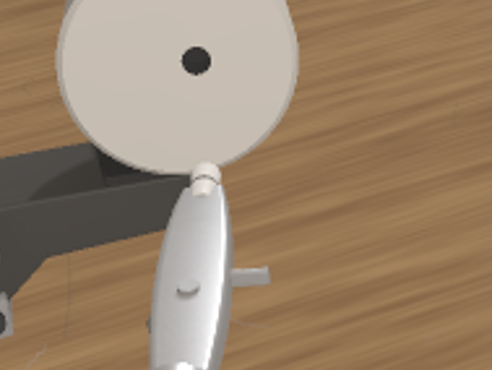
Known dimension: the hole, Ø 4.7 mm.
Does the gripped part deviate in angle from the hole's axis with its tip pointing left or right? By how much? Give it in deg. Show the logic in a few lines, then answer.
Tip at [206, 174]
30 mm back along its center line: [192, 293]
If it were straight, that would be at [215, 275]
The difference has a component of 23.9 px left
At about 8.16 px/mm, that's 23.9 / 8.16 = 2.9 mm
Its back end leans asin(2.9 / 30) = 6° that way, so its tip points right
So: Right, 6 degrees
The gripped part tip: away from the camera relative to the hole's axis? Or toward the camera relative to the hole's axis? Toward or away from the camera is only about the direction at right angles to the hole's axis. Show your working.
Tip at [206, 174], hole at [196, 60]
Gap along the axis ≈ 24.0 mm
Pushed straight in, it lands at [201, 112]
Its miss has a component of 52.2 px away from the camera
Scale that way ≈ 5.92 px/mm
Offset = 52.2 / 5.92 = 8.8 mm
So: Away
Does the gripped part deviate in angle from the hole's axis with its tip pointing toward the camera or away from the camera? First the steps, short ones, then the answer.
Tip at [206, 174]
30 mm back along its center line: [192, 293]
If it were straight, that would be at [215, 275]
The difference has a component of 16.6 px away from the camera
At about 7.16 px/mm, that's 16.6 / 7.16 = 2.3 mm
Its back end leans asin(2.3 / 30) = 4° that way, so its tip points toward the camera
So: Toward
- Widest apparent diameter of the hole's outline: 30 px
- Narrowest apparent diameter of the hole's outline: 28 px
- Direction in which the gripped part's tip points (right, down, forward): [0.10, -0.49, 0.87]
